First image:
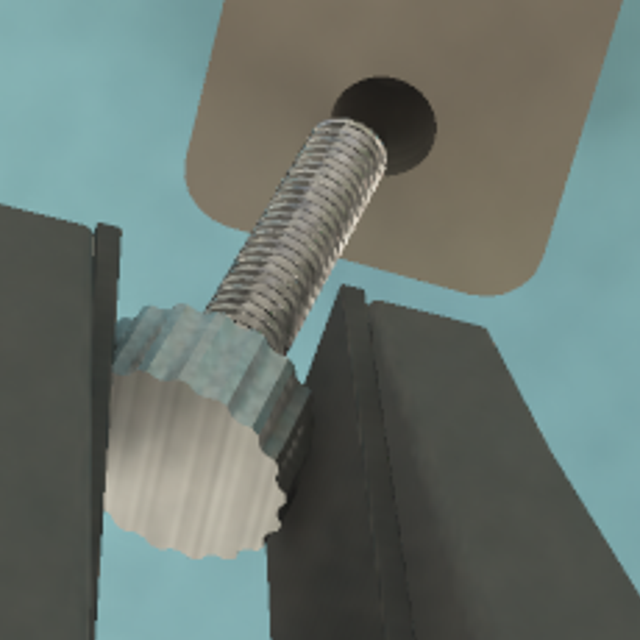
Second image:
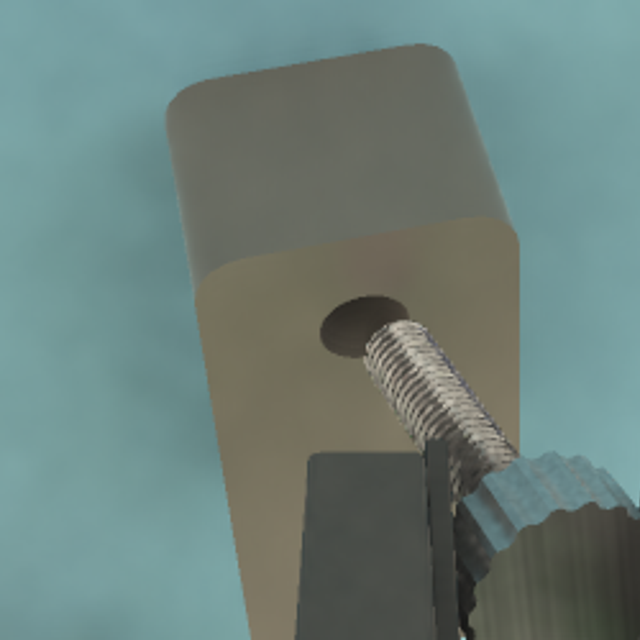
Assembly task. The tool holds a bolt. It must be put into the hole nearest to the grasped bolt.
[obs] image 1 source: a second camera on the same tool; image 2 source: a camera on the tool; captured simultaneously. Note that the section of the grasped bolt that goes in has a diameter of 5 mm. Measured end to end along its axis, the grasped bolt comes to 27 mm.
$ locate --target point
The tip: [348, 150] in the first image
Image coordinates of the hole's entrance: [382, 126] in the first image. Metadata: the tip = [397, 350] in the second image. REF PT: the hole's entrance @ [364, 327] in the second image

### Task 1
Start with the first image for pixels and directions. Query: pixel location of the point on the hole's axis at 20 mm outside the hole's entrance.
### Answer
[353, 272]

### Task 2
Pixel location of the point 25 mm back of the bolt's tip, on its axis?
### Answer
[182, 443]

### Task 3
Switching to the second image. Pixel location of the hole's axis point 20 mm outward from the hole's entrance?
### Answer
[429, 577]

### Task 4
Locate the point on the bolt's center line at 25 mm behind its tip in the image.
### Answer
[555, 577]

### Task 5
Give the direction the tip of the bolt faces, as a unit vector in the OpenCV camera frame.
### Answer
[-0.32, -0.31, 0.89]

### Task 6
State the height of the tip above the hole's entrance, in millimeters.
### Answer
3.1 mm

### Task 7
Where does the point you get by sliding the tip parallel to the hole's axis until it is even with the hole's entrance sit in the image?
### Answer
[387, 315]

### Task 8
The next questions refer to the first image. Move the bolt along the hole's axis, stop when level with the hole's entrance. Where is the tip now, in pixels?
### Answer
[353, 130]

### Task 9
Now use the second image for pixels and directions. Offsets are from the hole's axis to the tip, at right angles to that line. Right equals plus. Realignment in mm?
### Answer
-1.7 mm

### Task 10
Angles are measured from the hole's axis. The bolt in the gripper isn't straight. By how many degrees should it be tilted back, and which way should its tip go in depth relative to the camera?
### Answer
16.0°, tip toward the camera

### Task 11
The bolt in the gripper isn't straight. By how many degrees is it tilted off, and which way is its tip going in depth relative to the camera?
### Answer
16.0°, tip away from the camera

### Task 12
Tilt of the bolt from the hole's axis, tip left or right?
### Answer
left

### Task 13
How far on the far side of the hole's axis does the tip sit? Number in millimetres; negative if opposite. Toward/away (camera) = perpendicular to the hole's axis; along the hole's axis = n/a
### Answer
-0.6

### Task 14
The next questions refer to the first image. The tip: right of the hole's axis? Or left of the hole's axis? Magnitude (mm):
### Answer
left, 1.7 mm
